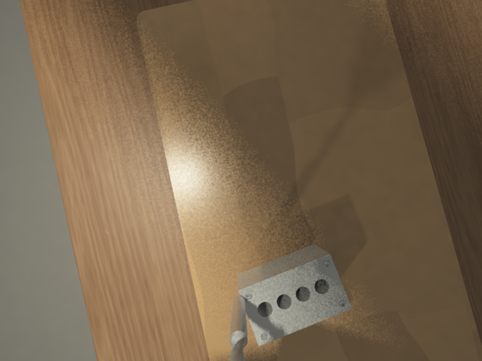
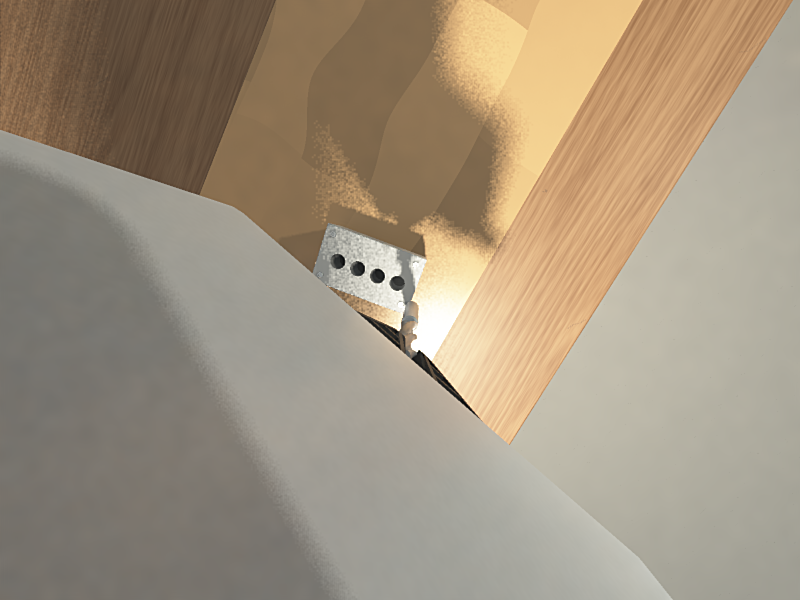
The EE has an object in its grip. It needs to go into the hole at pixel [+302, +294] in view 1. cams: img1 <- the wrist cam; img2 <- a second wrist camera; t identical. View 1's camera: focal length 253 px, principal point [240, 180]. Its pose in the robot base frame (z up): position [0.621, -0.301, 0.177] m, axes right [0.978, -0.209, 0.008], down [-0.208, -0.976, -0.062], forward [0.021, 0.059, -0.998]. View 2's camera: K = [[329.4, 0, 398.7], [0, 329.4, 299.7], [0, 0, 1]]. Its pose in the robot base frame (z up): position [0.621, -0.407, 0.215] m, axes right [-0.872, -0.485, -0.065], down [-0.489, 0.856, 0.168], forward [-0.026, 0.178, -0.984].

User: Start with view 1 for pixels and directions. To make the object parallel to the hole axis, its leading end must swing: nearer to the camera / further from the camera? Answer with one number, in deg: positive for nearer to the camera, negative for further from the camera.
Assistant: 0.0

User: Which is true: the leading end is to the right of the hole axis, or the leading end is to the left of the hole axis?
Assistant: left

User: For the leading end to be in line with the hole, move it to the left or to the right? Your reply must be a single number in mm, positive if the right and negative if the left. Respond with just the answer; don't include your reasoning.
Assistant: 42

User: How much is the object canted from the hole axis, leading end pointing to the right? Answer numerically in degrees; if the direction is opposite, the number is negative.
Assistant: 0.0
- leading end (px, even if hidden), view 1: [238, 302]
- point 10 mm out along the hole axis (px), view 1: [307, 300]
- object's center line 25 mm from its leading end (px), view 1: [238, 320]
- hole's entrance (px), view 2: [357, 268]
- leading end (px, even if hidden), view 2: [411, 307]
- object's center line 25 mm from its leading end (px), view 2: [410, 315]
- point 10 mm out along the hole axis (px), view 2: [354, 269]
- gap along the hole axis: 1 mm
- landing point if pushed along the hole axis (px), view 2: [412, 307]
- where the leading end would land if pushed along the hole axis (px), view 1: [238, 301]

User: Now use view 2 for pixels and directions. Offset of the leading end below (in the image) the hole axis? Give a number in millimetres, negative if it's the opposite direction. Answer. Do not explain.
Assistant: 25
